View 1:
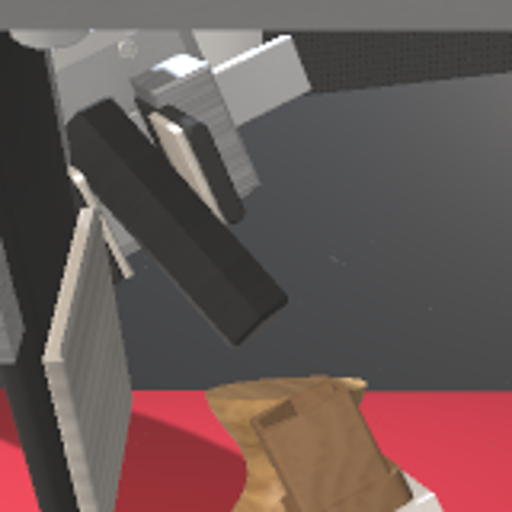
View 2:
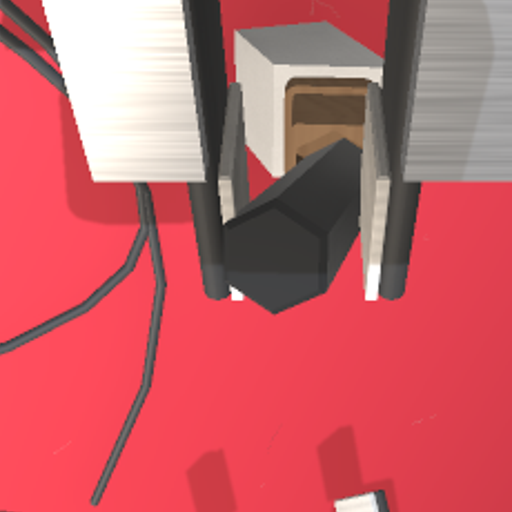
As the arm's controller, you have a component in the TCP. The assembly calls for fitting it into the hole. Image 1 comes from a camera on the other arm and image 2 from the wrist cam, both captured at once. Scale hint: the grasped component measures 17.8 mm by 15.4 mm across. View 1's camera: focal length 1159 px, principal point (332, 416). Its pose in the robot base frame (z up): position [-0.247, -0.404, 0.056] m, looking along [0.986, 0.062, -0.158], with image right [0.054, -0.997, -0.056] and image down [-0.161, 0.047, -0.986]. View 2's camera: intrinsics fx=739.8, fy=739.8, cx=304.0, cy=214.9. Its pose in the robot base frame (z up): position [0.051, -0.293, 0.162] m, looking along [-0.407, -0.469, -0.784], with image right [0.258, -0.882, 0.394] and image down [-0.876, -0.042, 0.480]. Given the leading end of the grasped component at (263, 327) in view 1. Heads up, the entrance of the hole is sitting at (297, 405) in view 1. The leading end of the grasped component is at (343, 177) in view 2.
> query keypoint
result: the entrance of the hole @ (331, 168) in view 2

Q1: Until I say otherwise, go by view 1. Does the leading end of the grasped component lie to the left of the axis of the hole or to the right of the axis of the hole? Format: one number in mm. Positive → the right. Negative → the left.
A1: 1

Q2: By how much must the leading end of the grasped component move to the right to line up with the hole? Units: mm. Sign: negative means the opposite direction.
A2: -1

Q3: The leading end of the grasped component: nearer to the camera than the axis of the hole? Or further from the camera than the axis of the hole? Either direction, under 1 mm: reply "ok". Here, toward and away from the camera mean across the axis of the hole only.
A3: Further

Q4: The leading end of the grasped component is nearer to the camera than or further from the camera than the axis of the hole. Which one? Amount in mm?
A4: Further, 7 mm

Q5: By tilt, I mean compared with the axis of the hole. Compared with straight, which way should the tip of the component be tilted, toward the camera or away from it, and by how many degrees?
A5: Away from the camera, 14°

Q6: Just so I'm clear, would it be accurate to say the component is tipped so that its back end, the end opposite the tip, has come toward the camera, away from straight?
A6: No

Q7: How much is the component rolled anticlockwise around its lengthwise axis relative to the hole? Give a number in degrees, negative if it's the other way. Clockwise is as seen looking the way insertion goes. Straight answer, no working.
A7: 2

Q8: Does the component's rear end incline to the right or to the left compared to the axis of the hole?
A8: Left

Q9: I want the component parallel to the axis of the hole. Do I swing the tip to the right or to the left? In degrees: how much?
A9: Left, 15 degrees
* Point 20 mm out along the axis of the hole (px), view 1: (254, 319)
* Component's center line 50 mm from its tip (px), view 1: (106, 150)
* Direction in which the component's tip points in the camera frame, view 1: [0.66, 0.75, -0.02]
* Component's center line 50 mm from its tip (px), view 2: (286, 244)
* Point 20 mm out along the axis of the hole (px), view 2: (334, 210)
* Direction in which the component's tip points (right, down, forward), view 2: [0.22, -0.25, 0.94]
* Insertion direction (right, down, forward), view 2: [0.00, -0.51, 0.86]
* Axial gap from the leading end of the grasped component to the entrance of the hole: 17 mm
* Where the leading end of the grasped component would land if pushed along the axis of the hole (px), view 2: (339, 143)
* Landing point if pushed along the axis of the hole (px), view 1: (298, 397)
